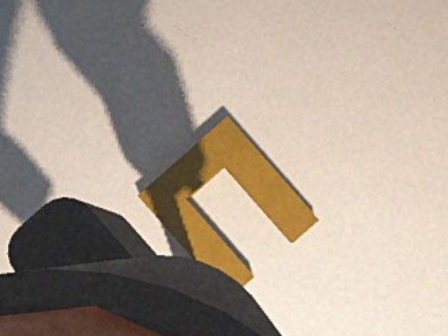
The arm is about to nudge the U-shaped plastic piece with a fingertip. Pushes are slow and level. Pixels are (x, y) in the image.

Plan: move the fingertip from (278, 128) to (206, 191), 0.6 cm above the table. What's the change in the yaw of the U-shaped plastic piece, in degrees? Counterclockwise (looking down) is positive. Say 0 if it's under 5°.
12
